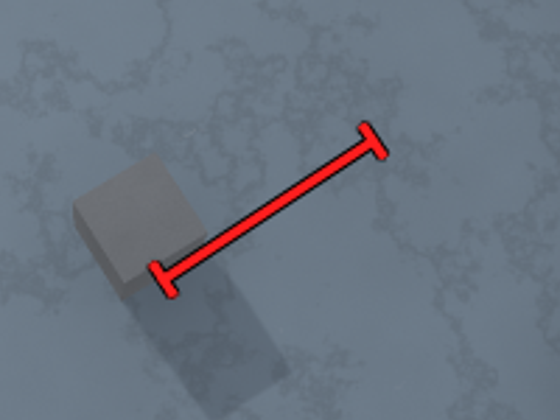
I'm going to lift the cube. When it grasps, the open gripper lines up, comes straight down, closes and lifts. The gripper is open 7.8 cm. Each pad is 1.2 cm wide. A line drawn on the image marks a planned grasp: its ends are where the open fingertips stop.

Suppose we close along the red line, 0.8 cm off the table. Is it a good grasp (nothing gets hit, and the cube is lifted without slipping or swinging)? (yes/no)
no
